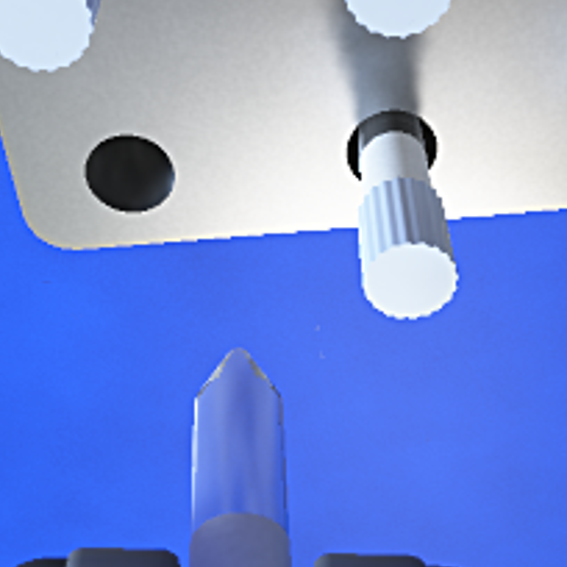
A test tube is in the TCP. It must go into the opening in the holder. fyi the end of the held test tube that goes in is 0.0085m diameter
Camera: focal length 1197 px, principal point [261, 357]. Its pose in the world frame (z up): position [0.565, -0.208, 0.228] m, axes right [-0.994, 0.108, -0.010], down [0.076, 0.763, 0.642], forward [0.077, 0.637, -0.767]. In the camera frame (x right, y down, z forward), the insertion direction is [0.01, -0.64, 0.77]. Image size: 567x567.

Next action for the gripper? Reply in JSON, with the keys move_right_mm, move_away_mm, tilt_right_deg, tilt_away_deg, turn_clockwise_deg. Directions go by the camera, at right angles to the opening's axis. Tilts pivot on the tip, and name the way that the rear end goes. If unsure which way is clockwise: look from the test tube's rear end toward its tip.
{"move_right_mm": -14.6, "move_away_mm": 8.3, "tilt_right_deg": -2, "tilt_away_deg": 0, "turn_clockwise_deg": 0}
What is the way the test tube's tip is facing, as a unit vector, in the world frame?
[0.03, -0.01, -1.00]
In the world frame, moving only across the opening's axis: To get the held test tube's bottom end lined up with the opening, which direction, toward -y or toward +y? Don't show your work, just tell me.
+y
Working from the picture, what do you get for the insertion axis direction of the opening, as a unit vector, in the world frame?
[0.00, 0.00, -1.00]
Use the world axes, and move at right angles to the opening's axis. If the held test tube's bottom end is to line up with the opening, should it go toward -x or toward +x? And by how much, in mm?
+x, 16.2 mm
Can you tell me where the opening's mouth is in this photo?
[129, 174]
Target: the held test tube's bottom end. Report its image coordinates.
[238, 355]
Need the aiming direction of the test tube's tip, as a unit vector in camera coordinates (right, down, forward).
[-0.02, -0.64, 0.76]
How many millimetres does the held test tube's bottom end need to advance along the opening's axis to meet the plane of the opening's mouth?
45.0 mm
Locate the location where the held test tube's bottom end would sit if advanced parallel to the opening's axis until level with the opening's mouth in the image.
[246, 133]
